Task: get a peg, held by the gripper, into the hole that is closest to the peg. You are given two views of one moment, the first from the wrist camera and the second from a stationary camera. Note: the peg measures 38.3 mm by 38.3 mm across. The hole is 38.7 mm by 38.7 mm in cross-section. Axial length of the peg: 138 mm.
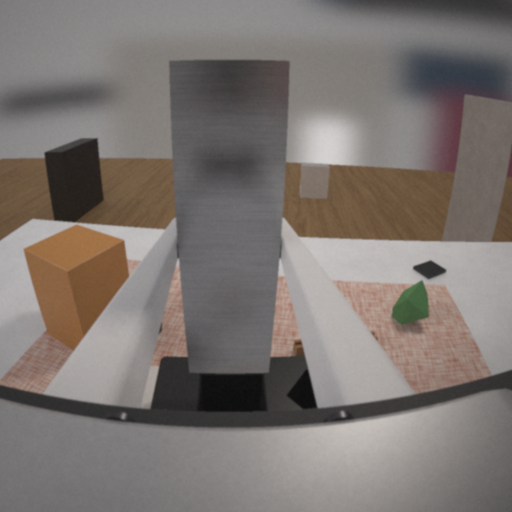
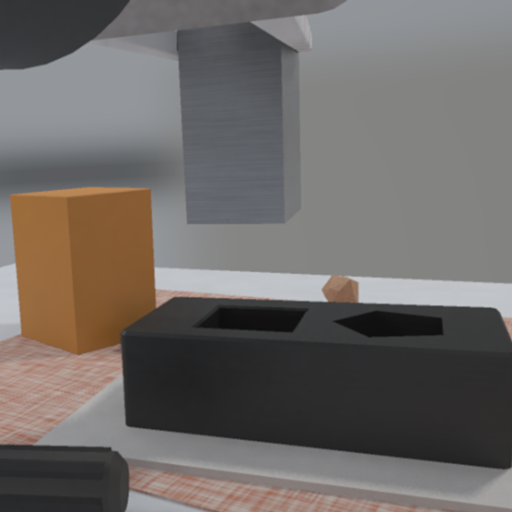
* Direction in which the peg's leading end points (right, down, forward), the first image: [0.00, 0.93, 0.38]
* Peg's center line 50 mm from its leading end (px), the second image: [241, 89]
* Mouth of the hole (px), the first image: [232, 396]
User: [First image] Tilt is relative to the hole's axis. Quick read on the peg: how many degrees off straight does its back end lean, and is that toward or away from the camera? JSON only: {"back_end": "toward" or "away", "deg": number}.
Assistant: {"back_end": "toward", "deg": 3}
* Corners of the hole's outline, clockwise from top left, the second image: [194, 327], [219, 305], [306, 308], [291, 332]
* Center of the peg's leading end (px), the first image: [229, 346]
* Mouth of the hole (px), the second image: [252, 317]
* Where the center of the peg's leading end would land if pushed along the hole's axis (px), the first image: [229, 396]
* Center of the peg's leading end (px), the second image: [246, 216]
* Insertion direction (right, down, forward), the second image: [0.05, 0.98, 0.18]
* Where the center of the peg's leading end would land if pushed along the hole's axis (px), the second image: [248, 317]
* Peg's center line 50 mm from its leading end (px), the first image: [229, 267]
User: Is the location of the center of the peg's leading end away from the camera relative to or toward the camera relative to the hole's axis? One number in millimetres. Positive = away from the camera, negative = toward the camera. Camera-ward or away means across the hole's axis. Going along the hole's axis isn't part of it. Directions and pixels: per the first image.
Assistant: 0.7
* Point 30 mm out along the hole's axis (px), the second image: [250, 246]
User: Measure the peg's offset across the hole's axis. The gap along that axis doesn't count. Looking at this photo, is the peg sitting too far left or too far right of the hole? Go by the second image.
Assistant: It's sitting too far left.
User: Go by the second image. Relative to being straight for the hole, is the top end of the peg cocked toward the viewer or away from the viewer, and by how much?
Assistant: Toward the viewer, 3°
